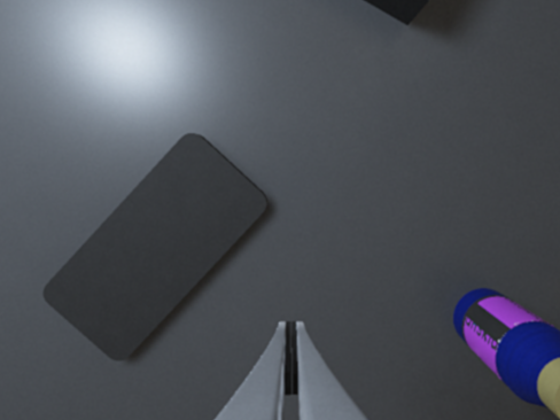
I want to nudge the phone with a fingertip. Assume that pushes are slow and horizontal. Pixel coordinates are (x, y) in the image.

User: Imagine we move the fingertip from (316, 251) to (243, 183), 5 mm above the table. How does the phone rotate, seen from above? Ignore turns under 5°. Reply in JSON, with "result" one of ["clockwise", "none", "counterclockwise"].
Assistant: {"result": "counterclockwise"}
